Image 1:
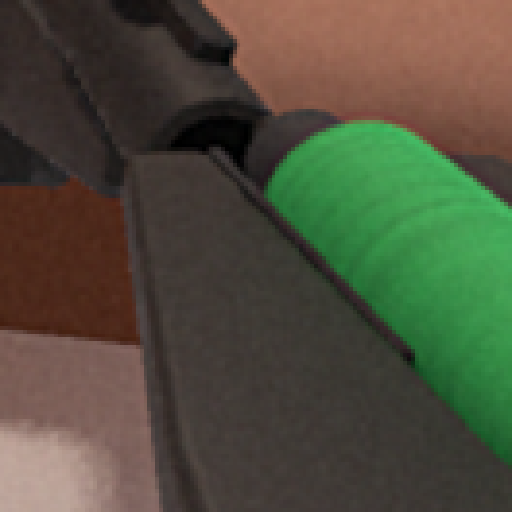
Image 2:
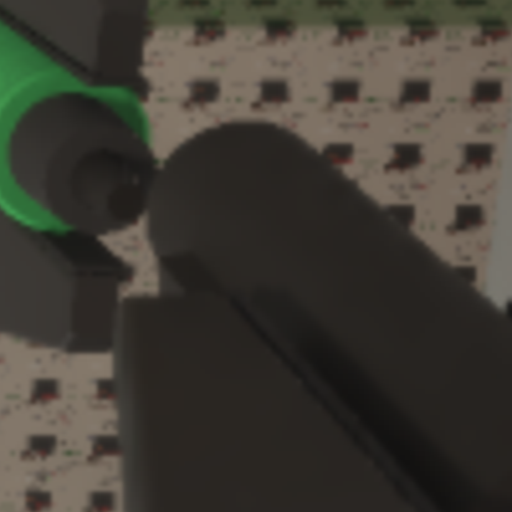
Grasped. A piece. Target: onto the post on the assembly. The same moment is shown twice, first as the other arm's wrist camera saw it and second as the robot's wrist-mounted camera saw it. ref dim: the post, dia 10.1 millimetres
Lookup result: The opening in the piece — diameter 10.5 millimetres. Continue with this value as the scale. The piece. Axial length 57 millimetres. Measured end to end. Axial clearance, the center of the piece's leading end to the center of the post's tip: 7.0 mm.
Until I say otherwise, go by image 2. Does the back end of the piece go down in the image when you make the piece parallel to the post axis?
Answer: no
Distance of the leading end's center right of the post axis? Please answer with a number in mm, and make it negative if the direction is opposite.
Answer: 6.2
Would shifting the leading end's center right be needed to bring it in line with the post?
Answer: no
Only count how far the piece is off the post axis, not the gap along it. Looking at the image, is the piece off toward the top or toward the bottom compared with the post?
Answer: It's off toward the top of the image.
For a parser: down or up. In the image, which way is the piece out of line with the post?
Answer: up
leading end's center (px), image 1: (219, 169)
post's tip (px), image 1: (270, 131)
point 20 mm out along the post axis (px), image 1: (197, 63)
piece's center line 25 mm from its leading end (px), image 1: (159, 84)
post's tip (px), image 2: (126, 202)
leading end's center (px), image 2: (237, 208)
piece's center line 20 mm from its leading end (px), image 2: (331, 304)
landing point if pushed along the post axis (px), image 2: (208, 185)
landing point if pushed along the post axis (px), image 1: (245, 197)
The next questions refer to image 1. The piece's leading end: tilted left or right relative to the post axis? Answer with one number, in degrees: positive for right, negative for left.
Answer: -4
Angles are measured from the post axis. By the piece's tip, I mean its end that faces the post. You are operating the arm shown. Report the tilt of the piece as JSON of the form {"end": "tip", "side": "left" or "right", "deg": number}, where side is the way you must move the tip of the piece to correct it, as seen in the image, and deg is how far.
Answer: {"end": "tip", "side": "right", "deg": 4}
